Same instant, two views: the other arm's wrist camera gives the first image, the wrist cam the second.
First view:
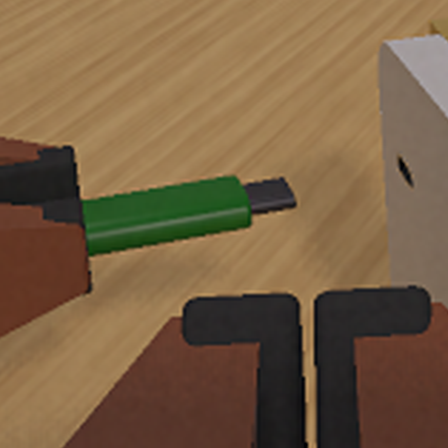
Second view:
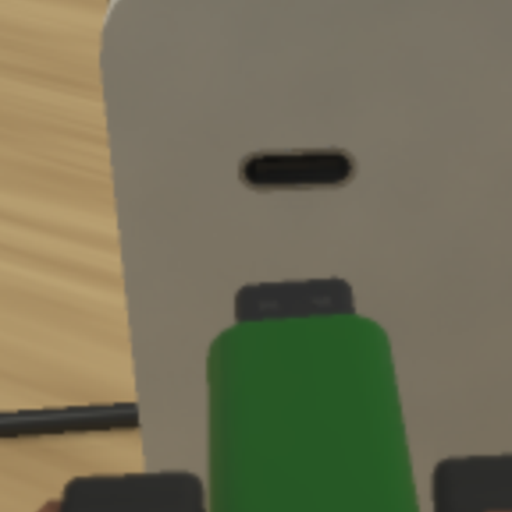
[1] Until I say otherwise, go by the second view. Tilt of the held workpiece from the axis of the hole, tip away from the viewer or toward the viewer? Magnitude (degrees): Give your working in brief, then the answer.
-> If it were straight, the held workpiece would be seen about 32° from end-on
It's seen about 32° from end-on
Its back end leans 32 - 32 = 0°
=> 0 deg
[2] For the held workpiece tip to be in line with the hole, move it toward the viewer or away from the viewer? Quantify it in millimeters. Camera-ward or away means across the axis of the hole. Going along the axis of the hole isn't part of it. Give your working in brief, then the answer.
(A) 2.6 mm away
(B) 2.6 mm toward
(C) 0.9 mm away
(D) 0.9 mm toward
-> The second view: tip at (293, 294), hole at (297, 169)
The first view: tip at (289, 192), hole at (404, 170)
Let g be the gap along the axis, d the offset away from the second view's camera, and s the offset to the right in the second view
s ≈ -0.2 mm
In the second view it looks 8.9 mm out along the axis: 0.46 g + 0.89 d = 8.9
In the first view it looks 17.4 mm out along the axis: 0.98 g + 0.1 d - 0.19 s = 17.4
Solving: g = 17.6 mm, d = 0.9 mm
=> D
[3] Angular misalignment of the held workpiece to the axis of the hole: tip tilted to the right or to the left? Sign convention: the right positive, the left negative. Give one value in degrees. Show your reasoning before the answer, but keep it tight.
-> Tip at (293, 294)
20 mm back along its center line: (309, 465)
If it were straight, that would be at (292, 466)
The difference has a component of 17.4 px to the right
At about 16.51 px/mm, that's 17.4 / 16.51 = 1.1 mm
Its back end leans asin(1.1 / 20) = 3° that way, so its tip points to the left
=> -3
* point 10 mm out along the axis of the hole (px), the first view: (340, 180)
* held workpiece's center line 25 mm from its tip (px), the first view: (121, 222)
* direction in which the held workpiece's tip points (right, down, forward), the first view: [0.95, -0.14, 0.28]
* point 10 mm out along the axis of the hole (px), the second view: (297, 231)
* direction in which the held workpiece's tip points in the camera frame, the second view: [-0.12, -0.44, 0.89]
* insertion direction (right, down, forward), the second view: [-0.07, -0.44, 0.90]
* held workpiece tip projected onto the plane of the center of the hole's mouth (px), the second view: (294, 178)
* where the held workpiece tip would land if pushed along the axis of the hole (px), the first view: (404, 174)
